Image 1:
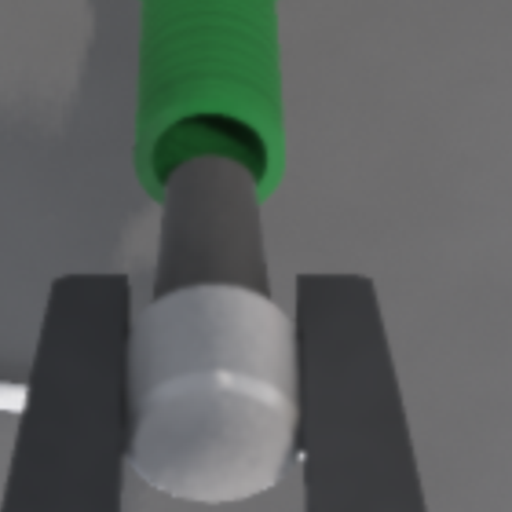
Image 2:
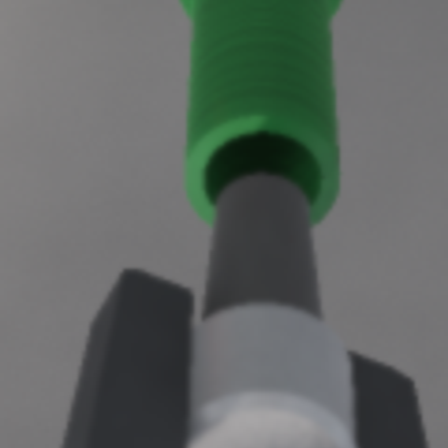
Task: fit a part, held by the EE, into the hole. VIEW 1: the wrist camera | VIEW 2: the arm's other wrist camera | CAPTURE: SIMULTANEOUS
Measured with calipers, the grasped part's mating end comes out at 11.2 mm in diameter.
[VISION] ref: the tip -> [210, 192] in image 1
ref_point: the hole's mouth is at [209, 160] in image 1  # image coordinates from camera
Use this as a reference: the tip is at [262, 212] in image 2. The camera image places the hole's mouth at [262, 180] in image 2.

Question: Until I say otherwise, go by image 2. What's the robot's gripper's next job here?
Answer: It's lined up and straight, so push it straight in.
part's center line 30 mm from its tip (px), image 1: [212, 404]
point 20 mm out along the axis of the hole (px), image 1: [210, 287]
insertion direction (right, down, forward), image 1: [0.01, -0.55, 0.84]
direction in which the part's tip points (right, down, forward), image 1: [0.00, -0.55, 0.84]
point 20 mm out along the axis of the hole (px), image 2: [263, 309]
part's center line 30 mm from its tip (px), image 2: [262, 426]
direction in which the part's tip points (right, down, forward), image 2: [0.01, -0.54, 0.84]
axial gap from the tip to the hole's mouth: 5.4 mm
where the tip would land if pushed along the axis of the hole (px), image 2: [261, 179]
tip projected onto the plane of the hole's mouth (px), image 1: [210, 160]

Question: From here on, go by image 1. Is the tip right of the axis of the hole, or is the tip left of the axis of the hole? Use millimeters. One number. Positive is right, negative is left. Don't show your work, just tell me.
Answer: 0.1

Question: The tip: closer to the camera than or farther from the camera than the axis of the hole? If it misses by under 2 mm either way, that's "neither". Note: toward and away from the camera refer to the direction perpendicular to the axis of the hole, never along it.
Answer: neither
